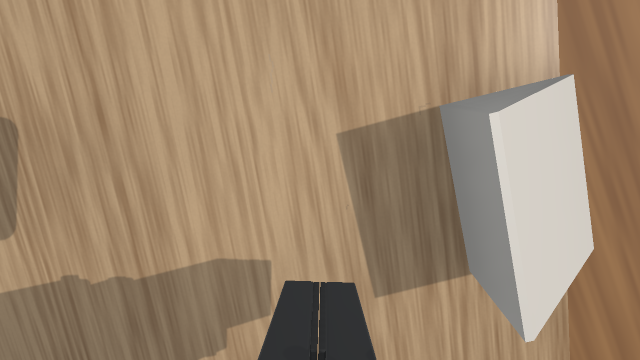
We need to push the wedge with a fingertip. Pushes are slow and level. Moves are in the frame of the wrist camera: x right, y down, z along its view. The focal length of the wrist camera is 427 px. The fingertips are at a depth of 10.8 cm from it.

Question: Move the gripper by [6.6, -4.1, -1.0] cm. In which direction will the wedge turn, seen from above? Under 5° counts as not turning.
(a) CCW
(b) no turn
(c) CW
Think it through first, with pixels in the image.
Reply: The push goes from [318, 317] to [603, 153].
In the image, it goes mostly right.
The center of mass is at [518, 192]. Projected to the push's height, it's at [551, 210].
The push's line passes above the center of mass.
Pushing right, above the center of mass, turns it clockwise.
Answer: c
